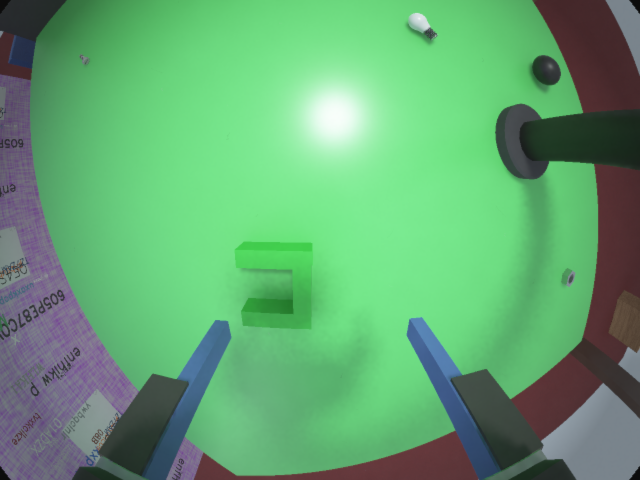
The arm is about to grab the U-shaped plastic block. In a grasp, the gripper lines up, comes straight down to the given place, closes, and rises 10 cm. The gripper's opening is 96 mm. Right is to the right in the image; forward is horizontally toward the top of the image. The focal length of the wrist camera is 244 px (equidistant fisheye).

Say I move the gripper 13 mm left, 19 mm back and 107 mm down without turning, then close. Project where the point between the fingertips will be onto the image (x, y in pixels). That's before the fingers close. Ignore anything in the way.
(303, 283)

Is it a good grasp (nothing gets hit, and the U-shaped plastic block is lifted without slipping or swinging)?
Yes.
